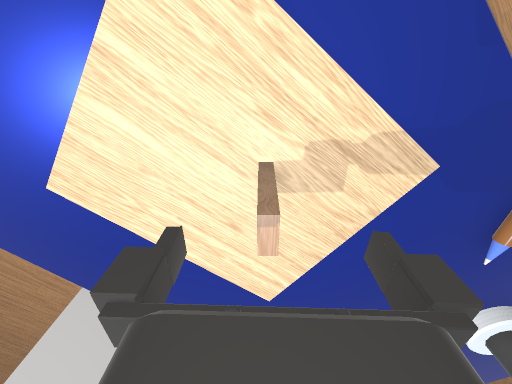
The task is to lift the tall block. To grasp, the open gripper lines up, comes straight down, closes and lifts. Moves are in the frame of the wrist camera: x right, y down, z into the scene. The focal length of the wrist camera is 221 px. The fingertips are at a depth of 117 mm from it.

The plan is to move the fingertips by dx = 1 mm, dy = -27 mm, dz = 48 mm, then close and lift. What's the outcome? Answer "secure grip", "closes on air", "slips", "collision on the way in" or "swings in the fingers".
secure grip

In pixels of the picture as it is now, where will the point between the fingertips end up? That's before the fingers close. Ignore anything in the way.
(270, 191)

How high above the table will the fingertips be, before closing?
57 mm

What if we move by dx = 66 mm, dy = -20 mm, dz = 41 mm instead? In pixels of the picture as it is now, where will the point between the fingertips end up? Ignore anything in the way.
(362, 200)

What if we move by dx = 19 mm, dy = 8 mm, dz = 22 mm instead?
(302, 247)

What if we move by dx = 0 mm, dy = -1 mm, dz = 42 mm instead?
(270, 226)
